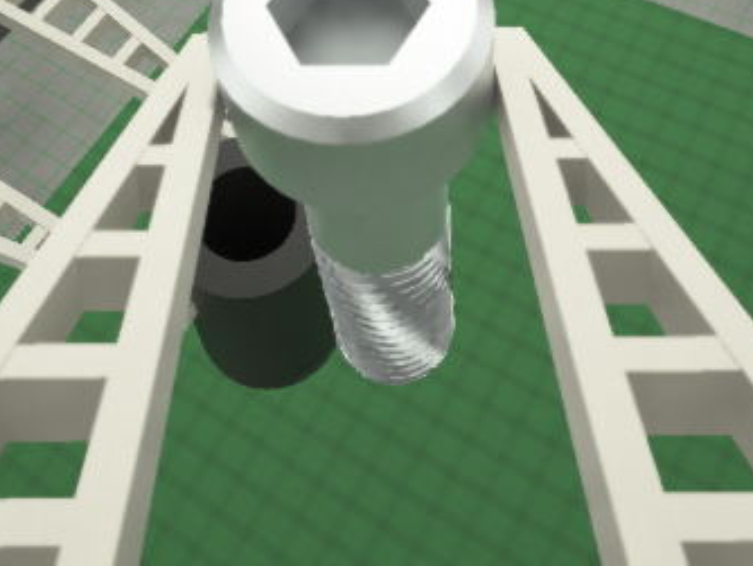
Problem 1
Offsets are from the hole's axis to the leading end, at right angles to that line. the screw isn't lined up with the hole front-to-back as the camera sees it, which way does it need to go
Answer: back, away from the camera
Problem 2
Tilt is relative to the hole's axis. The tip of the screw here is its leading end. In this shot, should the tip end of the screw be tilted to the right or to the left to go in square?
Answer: It should be tilted to the left.
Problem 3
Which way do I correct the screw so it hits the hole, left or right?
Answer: left
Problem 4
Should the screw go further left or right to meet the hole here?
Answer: left
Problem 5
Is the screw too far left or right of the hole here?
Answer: right
